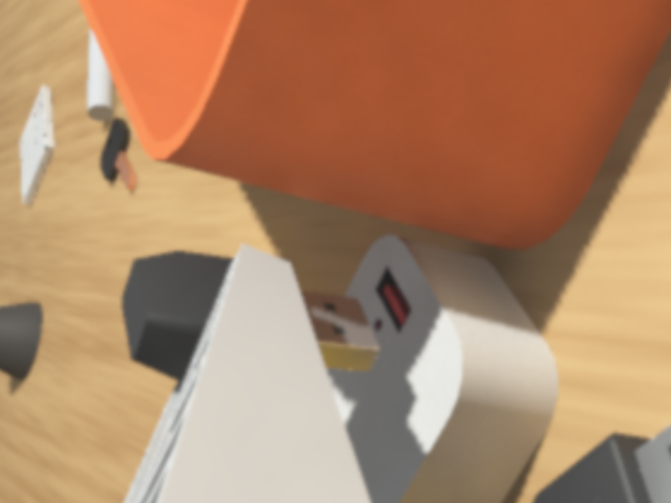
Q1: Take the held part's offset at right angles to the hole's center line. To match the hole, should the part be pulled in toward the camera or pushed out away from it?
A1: Pushed out
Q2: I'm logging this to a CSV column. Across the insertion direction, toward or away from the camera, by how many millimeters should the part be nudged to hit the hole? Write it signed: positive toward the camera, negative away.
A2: -8.8
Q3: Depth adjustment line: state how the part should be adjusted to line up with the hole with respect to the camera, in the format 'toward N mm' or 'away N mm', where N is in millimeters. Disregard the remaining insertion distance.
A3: away 8.8 mm
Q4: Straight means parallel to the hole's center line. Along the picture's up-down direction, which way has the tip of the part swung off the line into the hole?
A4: Upward
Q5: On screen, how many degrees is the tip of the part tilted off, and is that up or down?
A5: 4°, up
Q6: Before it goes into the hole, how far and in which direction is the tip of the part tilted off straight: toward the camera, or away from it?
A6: 3° toward the camera
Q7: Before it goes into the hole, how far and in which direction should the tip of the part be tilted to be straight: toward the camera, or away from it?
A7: 3° away from the camera
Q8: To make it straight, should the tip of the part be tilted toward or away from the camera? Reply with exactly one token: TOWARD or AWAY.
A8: AWAY
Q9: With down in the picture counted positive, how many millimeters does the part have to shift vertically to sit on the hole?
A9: -6.1 mm
